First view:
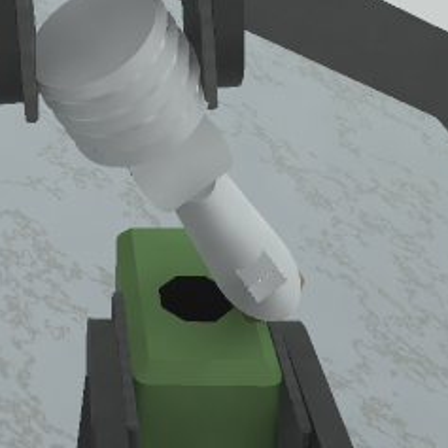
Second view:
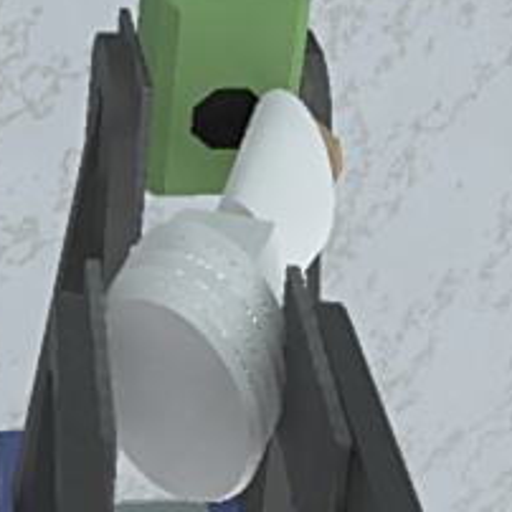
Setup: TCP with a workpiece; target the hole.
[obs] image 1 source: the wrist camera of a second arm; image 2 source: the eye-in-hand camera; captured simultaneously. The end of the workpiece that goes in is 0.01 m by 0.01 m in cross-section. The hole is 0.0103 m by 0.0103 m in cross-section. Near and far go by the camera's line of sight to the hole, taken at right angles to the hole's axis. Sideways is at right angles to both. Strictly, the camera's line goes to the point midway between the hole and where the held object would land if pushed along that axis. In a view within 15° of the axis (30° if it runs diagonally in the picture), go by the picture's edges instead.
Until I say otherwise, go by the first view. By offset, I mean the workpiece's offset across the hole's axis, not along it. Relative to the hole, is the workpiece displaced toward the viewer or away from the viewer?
Toward the viewer
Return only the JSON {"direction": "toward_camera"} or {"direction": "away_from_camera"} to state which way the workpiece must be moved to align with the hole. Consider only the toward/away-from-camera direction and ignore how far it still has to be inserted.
{"direction": "away_from_camera"}
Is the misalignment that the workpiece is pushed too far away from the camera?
No
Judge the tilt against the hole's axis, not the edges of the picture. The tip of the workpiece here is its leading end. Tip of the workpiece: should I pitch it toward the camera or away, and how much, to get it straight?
Toward, 9.1°
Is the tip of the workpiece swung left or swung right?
It's swung right.
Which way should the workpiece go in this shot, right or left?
It should go left.
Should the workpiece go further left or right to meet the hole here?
left
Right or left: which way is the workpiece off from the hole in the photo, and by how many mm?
Right, 10.6 mm
